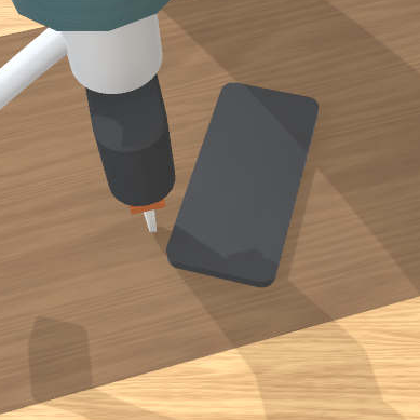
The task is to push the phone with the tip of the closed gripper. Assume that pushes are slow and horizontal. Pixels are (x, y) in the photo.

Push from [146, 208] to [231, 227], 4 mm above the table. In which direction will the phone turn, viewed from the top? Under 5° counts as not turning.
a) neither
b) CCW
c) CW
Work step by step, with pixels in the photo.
In the photo, it goes mostly right.
The center of mass is at [246, 177].
The push's line passes below the center of mass.
Pushing right, below the center of mass, turns it counterclockwise.
Answer: b
